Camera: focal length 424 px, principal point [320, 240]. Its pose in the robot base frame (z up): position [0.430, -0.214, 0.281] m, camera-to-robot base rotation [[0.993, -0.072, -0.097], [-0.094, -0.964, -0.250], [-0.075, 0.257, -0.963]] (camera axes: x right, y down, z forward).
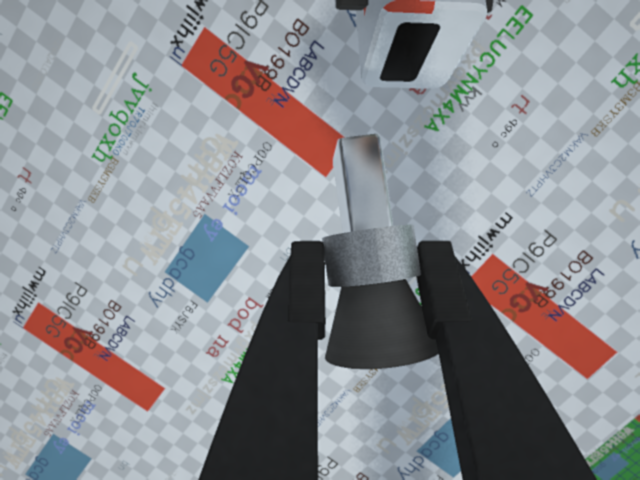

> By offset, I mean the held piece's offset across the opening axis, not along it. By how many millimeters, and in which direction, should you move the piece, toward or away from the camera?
5.1 mm away from the camera
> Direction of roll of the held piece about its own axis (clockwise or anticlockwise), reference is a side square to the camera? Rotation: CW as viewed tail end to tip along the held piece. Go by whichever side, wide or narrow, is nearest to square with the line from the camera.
Clockwise
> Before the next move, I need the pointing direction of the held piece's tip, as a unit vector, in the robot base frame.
[-0.07, 0.96, -0.29]
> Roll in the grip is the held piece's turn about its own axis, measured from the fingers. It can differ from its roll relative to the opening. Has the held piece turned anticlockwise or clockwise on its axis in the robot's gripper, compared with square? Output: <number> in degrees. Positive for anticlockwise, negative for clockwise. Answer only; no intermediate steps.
-1
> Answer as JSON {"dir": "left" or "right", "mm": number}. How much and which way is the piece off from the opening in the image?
{"dir": "left", "mm": 18.8}
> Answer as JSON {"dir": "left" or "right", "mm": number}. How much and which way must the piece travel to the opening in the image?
{"dir": "right", "mm": 18.8}
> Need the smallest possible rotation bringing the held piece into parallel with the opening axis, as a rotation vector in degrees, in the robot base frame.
[-15, -2, -3]
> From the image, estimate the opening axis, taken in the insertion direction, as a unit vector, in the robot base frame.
[0.00, 0.86, -0.52]
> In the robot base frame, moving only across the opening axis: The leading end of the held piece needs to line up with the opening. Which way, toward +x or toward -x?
+x
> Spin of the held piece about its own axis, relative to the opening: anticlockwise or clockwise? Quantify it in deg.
Anticlockwise, 5°
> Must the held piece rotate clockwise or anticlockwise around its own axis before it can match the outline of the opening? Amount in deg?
Clockwise, 5°
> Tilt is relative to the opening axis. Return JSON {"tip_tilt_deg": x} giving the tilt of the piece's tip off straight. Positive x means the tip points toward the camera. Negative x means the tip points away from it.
{"tip_tilt_deg": 15}
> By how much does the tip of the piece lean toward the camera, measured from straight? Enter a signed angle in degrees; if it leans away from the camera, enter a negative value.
15°
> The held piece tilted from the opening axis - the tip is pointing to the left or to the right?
Left
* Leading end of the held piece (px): [354, 147]
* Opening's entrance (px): [407, 54]
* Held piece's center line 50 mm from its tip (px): [377, 317]
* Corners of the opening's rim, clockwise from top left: [399, 21], [442, 23], [414, 82], [378, 81]
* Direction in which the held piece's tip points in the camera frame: [-0.13, -0.99, 0.04]
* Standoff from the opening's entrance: 33.0 mm
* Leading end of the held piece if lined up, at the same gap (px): [418, 147]
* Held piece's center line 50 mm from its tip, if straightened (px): [366, 319]
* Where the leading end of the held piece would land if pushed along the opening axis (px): [347, 53]
